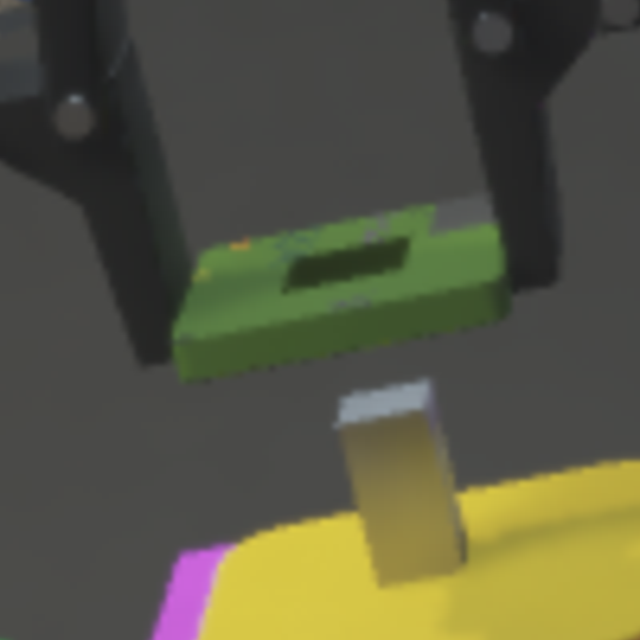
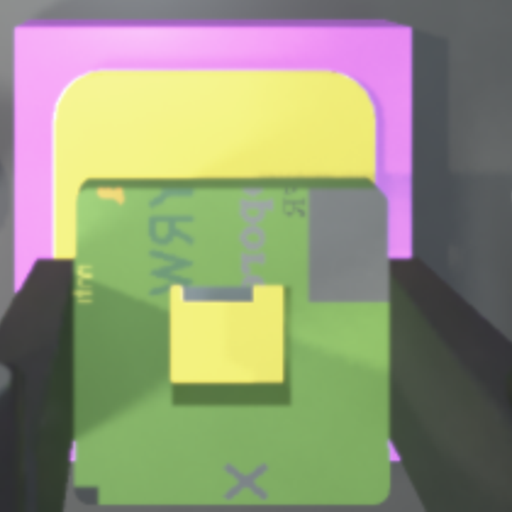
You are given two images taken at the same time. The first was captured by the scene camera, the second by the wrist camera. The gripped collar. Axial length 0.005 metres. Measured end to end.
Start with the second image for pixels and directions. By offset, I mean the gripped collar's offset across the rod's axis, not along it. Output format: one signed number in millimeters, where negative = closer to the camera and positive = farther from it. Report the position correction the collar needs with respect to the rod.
-1.7
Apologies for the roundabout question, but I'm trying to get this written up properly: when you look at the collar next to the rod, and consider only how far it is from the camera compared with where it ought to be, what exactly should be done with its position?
Move it closer to the camera
